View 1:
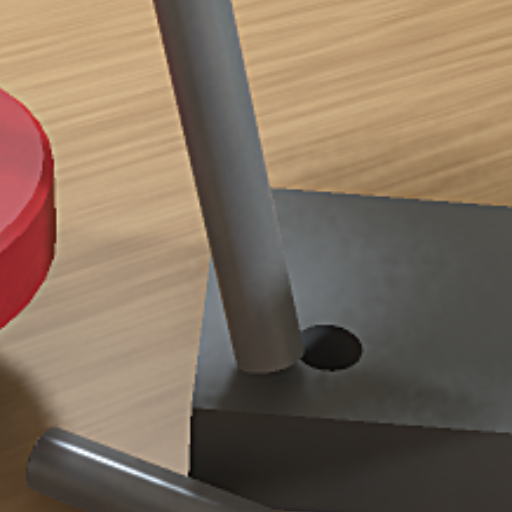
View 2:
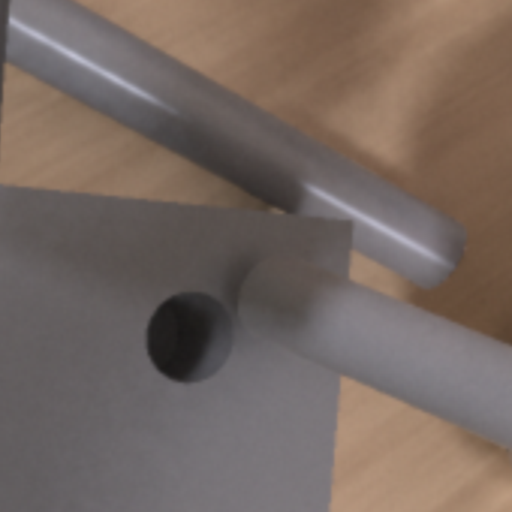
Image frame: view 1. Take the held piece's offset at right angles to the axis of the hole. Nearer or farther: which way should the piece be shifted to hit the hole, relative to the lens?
Farther

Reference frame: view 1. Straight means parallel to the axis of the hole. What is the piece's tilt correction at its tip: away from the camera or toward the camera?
The tip needs 15° away from the camera.

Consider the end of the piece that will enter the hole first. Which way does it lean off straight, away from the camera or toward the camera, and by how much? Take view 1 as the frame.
Toward the camera, 15°

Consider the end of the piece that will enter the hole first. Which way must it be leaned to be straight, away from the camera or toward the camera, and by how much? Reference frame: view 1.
Away from the camera, 15°

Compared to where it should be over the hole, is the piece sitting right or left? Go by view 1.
left

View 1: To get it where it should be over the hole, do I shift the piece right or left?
right

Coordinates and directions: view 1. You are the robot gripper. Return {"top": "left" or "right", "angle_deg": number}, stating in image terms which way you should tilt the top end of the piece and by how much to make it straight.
{"top": "right", "angle_deg": 16}

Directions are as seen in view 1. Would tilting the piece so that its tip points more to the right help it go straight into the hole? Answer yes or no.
no
